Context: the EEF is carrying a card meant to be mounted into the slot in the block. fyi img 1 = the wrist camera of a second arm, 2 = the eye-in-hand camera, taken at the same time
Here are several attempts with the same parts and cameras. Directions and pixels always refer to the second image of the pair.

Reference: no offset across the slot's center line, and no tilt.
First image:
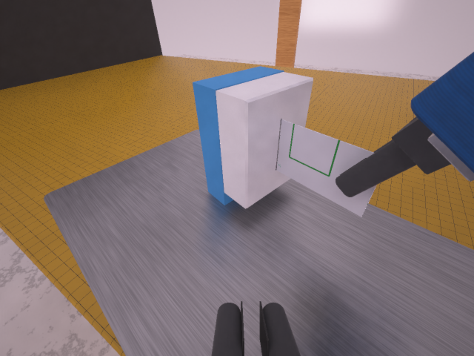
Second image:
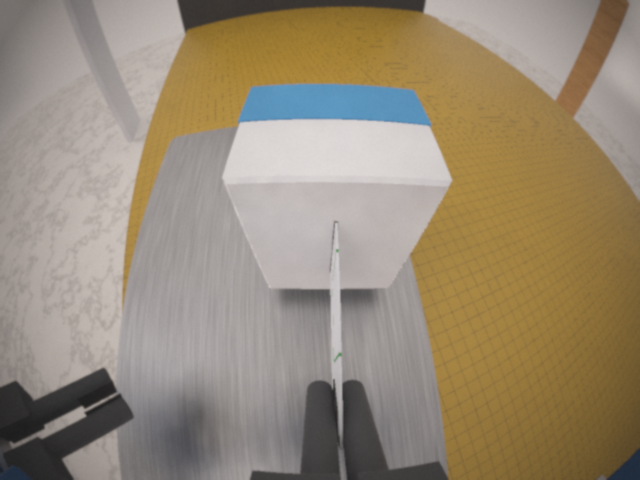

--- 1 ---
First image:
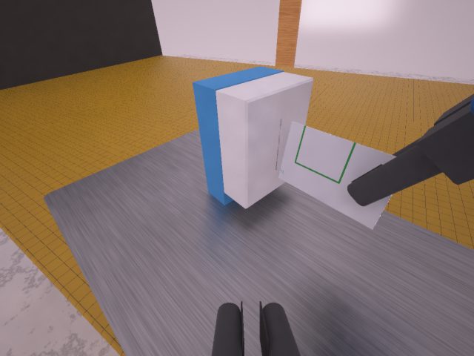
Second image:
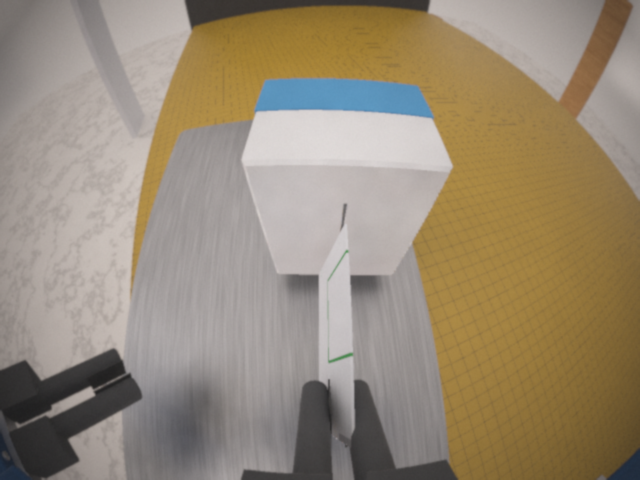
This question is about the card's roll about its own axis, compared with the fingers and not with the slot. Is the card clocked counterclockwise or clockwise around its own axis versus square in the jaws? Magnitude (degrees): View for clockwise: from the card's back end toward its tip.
Clockwise, 11°

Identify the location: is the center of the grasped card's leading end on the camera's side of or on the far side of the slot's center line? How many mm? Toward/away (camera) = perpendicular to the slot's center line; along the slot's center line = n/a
Camera's side, 3 mm

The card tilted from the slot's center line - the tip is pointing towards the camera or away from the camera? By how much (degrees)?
0°

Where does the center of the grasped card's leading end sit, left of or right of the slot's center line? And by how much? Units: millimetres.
Left, 6 mm
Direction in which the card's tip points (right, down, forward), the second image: [0.00, -0.86, 0.50]

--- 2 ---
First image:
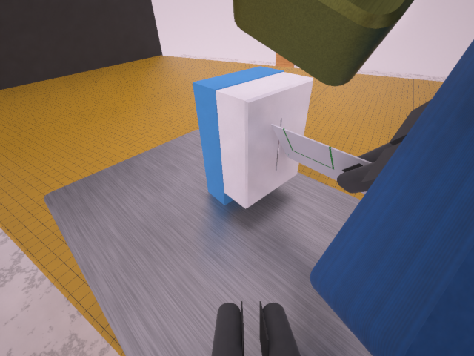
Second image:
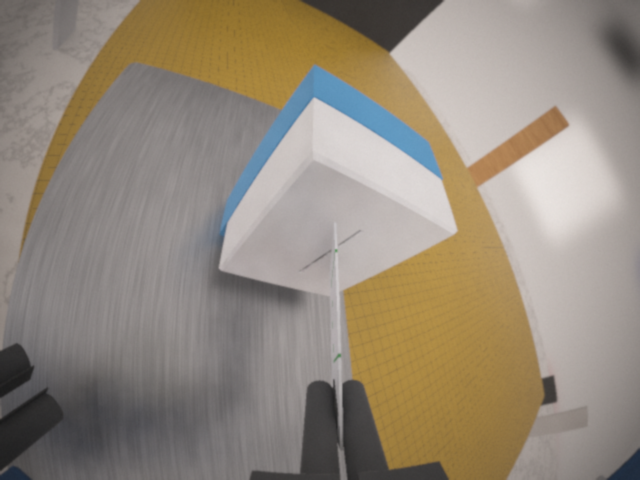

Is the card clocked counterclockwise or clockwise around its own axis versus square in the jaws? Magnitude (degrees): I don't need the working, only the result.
0°

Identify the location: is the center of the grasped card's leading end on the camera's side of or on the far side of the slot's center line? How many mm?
Camera's side, 4 mm

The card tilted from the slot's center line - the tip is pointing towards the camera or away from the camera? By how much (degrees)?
Towards, 1°

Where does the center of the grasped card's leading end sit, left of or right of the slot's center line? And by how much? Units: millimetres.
Right, 3 mm
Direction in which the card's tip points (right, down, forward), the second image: [-0.01, -0.87, 0.49]

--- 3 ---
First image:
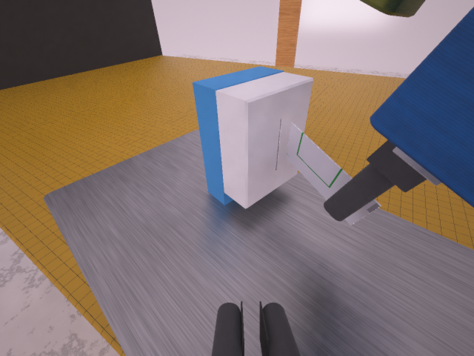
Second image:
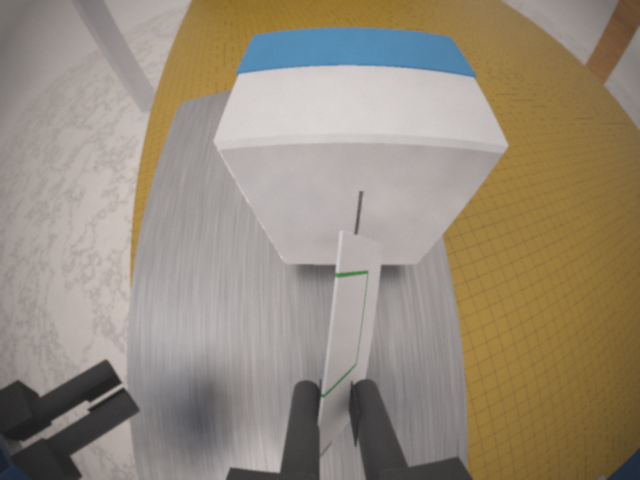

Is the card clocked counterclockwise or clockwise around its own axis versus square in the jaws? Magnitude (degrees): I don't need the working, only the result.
Counterclockwise, 26°

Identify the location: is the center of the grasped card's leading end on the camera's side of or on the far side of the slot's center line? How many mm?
Camera's side, 7 mm

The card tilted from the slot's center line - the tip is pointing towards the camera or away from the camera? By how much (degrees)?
Towards, 19°

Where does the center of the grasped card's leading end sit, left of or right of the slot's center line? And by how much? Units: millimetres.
Right, 4 mm
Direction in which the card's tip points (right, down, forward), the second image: [0.10, -0.99, 0.04]

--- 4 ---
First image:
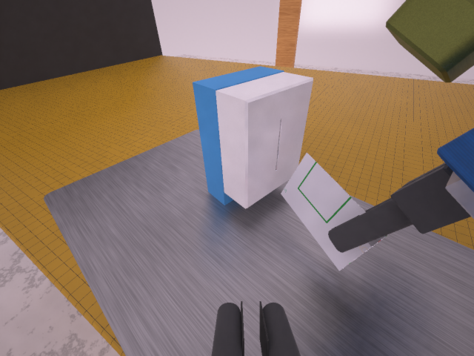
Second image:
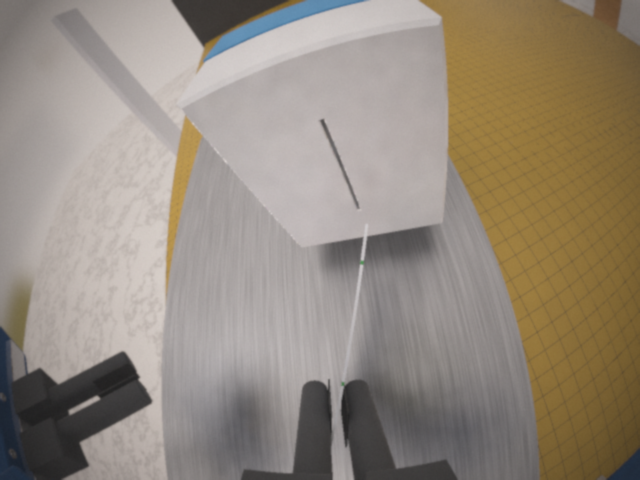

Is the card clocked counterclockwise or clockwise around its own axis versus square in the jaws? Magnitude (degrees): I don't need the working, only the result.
Counterclockwise, 8°

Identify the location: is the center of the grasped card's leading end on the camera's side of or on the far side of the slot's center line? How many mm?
Far side, 23 mm

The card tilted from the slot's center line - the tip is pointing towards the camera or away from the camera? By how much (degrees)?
Towards, 15°

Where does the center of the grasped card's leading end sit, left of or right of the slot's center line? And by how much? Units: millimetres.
Right, 5 mm
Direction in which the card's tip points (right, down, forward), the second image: [0.16, -0.97, 0.20]

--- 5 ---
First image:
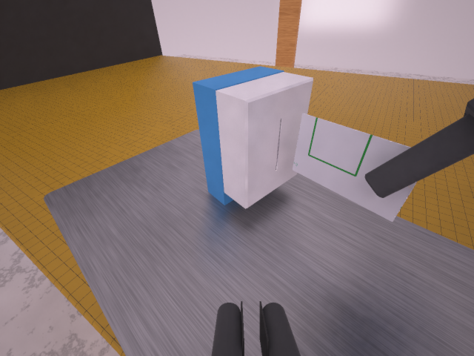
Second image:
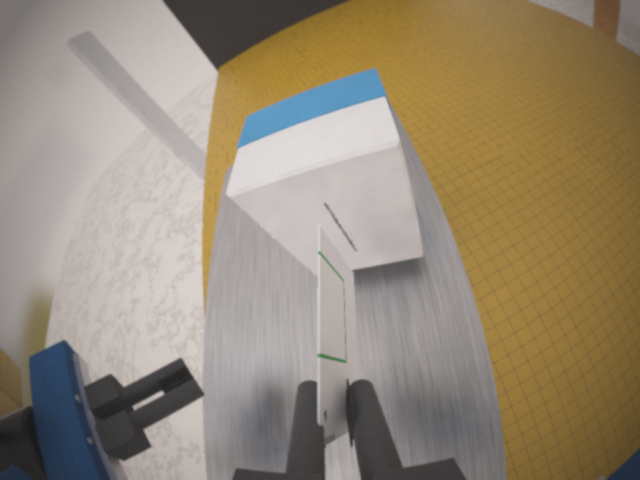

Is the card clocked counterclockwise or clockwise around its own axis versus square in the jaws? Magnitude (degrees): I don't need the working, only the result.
Counterclockwise, 21°

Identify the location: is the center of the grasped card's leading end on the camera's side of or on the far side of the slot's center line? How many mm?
Camera's side, 10 mm

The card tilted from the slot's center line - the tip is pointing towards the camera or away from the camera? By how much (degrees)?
0°

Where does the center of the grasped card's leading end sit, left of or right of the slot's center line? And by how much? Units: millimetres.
Left, 3 mm
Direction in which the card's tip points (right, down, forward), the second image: [0.00, -0.86, 0.50]
